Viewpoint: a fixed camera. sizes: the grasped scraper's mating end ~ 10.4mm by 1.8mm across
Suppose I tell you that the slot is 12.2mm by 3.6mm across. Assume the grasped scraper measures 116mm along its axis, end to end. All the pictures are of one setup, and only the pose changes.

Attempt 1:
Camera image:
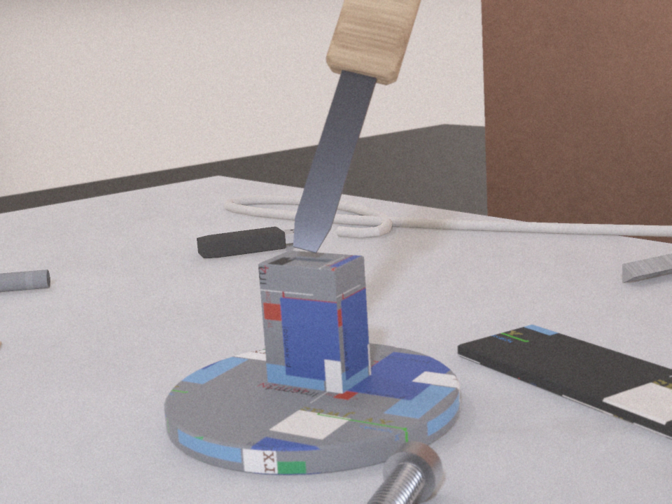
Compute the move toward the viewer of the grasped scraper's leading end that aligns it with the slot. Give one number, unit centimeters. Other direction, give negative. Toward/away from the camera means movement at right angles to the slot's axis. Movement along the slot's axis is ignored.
-0.16
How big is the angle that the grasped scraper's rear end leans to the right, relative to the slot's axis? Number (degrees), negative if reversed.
21
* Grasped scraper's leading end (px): (304, 249)
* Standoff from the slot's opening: 0.32 cm

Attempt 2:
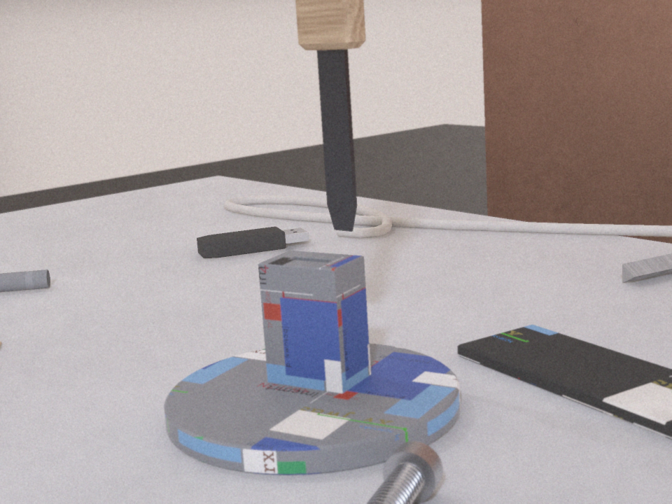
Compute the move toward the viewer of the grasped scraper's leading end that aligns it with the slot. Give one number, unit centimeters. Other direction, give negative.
2.98
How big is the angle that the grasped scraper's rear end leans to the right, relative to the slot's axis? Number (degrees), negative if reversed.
0
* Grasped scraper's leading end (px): (343, 230)
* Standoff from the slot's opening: 0.12 cm
